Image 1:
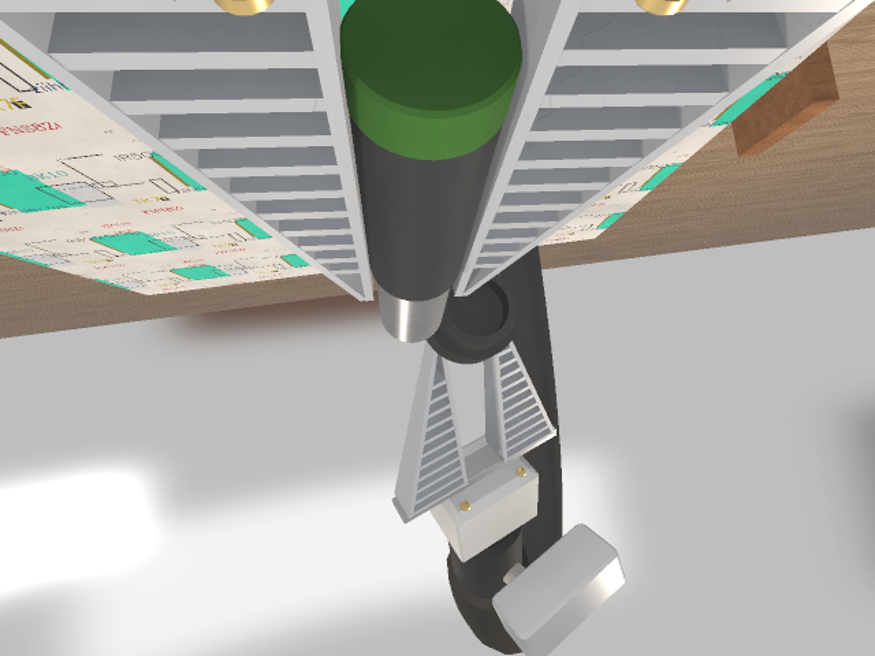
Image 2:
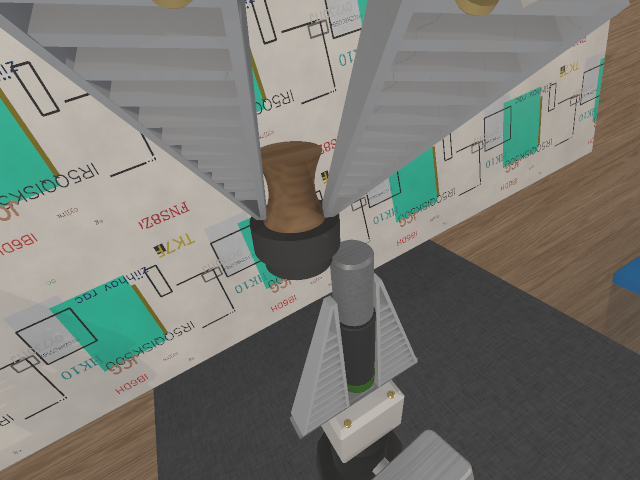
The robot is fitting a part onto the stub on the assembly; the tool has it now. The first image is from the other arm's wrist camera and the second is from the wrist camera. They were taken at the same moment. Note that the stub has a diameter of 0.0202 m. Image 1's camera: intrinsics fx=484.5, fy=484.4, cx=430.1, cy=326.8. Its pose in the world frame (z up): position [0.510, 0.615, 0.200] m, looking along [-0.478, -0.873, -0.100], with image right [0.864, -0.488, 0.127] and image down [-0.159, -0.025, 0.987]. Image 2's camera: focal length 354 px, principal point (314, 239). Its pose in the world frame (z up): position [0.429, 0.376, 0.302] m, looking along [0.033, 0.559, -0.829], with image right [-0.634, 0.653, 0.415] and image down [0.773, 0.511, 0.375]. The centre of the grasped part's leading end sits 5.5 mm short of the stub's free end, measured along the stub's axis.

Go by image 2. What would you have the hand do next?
Tilt the part's rear end 2.2° left and 7.3° to the near side, pivoting on its leading end. Shift the part 22.9 mm right and 7.7 mm to the far side. Then guide it straight on.
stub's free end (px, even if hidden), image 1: (411, 314)
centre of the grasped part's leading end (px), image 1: (478, 305)
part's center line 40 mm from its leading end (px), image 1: (454, 329)
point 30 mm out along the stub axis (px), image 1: (409, 339)
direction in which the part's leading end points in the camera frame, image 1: [0.16, -0.21, -0.96]
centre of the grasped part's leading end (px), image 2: (298, 259)
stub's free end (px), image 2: (351, 251)
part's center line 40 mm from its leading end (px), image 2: (289, 169)
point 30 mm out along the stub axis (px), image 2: (349, 194)
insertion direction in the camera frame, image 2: [0.09, 0.77, 0.63]
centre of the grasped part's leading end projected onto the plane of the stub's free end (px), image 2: (300, 268)
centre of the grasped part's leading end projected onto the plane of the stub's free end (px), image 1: (481, 300)
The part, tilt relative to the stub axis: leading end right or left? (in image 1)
right
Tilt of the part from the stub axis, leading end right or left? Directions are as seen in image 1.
right
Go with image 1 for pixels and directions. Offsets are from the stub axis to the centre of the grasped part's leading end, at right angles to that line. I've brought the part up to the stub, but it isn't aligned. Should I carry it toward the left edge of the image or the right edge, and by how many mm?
The left edge, 21.3 mm
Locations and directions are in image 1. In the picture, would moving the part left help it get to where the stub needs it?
Yes
